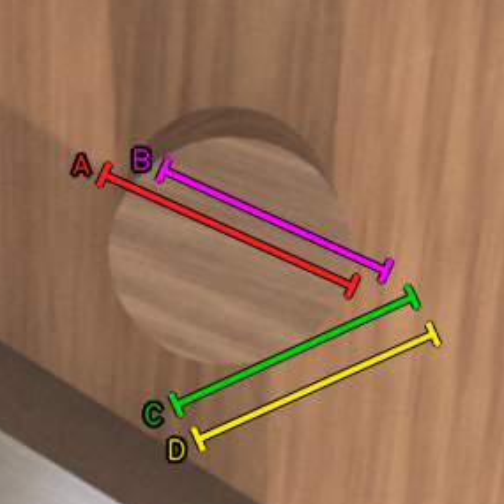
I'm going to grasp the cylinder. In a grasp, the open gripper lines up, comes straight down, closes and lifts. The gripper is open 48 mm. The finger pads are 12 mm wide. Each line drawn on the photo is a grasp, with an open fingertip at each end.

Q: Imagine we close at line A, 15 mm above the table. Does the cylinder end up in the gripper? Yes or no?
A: Yes
